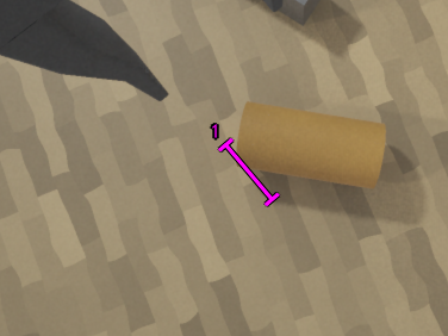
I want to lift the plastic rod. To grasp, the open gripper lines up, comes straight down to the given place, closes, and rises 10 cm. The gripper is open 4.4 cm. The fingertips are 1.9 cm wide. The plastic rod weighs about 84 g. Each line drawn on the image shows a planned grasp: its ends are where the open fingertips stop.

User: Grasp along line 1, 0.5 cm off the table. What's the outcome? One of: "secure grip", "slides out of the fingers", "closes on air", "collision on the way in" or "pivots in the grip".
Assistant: slides out of the fingers
